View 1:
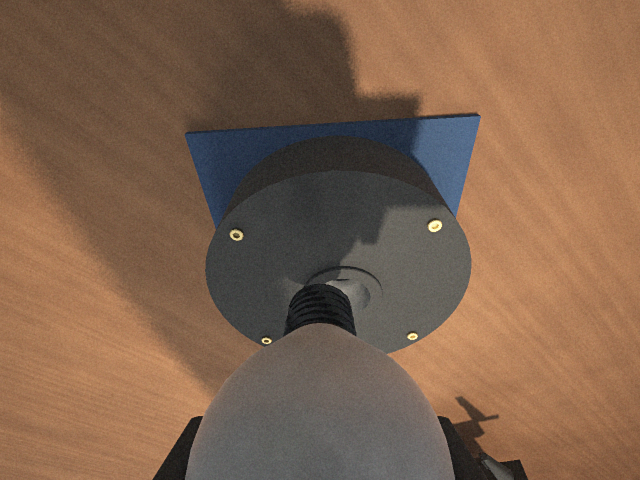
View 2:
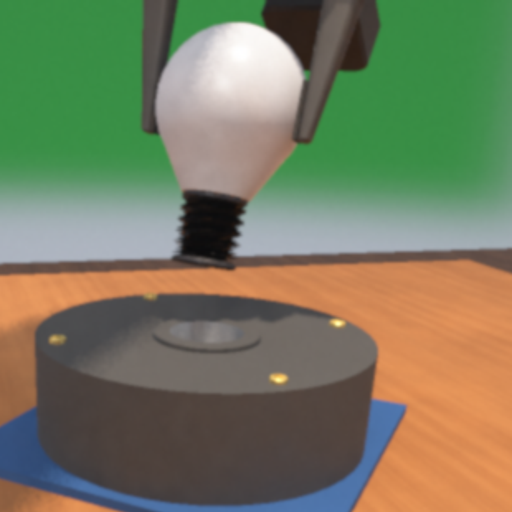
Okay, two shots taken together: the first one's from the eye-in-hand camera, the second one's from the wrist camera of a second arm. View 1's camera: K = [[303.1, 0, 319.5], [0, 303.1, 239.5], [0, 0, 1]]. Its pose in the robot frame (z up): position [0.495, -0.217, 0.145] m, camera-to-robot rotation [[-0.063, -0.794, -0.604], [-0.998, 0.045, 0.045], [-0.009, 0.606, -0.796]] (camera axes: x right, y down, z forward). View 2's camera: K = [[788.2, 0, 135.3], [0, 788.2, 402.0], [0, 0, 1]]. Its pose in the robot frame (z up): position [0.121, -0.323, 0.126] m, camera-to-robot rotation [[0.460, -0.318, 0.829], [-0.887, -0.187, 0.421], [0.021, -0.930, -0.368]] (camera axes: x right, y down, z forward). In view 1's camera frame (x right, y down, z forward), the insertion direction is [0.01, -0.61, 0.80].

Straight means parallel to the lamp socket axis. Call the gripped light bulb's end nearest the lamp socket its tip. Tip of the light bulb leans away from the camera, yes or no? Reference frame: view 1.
Yes

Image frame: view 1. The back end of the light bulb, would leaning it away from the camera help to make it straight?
Yes

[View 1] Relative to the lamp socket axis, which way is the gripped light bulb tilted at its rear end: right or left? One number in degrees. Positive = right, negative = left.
1

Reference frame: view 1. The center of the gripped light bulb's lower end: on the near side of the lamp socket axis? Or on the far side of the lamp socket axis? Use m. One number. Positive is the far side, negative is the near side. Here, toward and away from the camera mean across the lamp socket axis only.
-0.017

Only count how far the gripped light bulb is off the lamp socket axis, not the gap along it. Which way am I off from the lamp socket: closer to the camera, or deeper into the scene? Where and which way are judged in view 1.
Closer to the camera.
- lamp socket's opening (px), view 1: (342, 298)
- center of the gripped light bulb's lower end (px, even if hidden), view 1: (320, 309)
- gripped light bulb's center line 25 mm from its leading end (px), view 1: (320, 354)
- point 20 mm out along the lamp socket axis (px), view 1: (344, 333)
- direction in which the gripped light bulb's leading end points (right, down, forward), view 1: [0.00, -0.37, 0.93]
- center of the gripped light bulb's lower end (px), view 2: (202, 265)
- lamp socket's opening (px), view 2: (206, 331)
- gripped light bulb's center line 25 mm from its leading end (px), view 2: (214, 199)
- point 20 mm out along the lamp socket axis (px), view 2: (209, 277)
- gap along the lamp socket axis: 0.020 m
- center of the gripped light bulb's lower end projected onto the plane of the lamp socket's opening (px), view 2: (200, 317)
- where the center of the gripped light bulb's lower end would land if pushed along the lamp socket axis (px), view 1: (320, 274)
